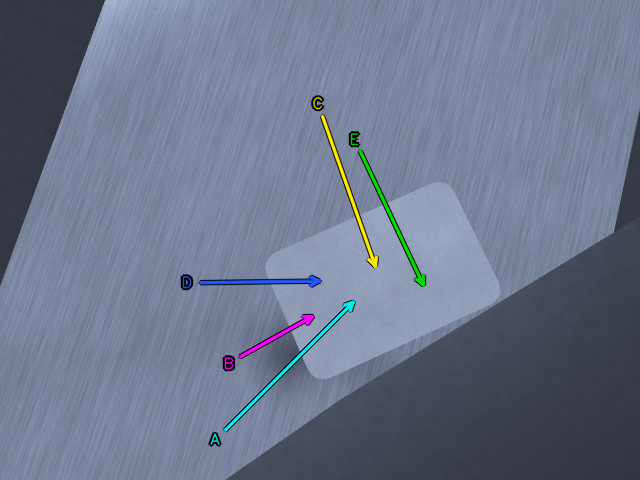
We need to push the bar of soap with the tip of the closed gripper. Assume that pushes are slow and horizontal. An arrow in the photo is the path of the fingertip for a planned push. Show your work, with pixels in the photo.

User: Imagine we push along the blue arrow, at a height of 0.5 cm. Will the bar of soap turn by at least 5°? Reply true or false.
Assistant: Center of mass: (379, 280)
Path: (200, 282) to (319, 281)
The line of the push goes through the center of mass.
That leaves almost no lever to turn it.
Answer: false
